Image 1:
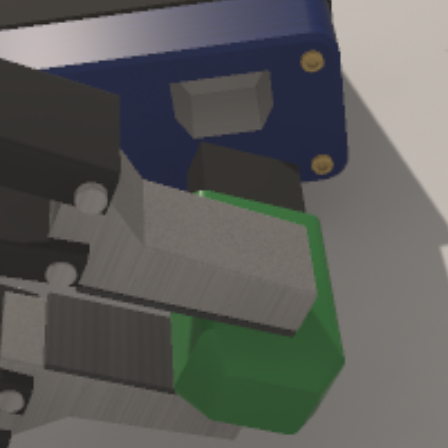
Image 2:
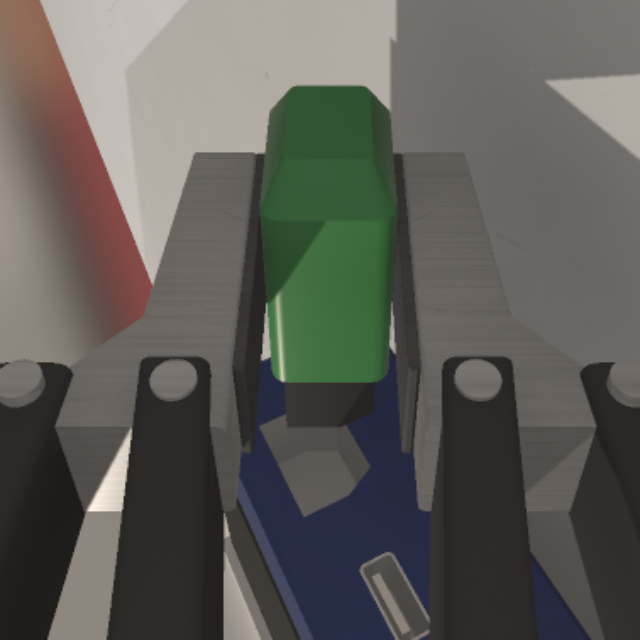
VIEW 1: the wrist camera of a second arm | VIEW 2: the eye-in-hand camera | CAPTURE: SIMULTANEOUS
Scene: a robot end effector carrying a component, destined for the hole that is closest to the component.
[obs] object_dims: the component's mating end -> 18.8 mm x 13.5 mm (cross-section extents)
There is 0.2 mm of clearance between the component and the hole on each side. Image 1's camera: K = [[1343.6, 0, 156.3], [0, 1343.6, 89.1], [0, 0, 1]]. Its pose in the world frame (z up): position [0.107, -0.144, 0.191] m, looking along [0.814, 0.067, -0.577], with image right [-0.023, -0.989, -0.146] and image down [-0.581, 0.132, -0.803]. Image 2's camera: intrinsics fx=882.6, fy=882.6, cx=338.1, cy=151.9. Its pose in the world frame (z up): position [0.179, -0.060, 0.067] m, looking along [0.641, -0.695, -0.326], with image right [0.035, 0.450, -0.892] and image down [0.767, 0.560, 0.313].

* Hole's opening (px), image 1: [223, 106]
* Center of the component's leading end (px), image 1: [236, 178]
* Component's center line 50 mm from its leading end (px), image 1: [261, 392]
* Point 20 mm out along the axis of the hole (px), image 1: [230, 171]
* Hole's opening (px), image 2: [316, 452]
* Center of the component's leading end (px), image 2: [331, 378]
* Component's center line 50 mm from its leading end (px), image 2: [328, 136]
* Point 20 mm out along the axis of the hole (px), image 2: [310, 383]
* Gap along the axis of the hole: 17.6 mm
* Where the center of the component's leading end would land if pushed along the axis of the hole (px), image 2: [335, 438]
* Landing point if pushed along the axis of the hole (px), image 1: [230, 121]

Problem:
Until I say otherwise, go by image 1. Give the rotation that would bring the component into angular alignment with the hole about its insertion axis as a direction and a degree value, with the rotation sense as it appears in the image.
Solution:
anticlockwise 26.8 deg

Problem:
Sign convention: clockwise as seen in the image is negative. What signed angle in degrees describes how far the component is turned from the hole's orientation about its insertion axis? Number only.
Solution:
-26.8

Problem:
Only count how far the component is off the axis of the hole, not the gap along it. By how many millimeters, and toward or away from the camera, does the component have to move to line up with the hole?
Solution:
4.0 mm toward the camera.

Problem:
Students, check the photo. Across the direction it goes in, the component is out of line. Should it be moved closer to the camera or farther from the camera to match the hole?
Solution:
Closer

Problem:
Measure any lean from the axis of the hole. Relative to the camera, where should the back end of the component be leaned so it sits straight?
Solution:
Toward the camera

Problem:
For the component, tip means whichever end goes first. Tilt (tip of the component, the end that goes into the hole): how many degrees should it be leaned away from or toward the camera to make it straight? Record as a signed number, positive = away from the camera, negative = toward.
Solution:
2.2°
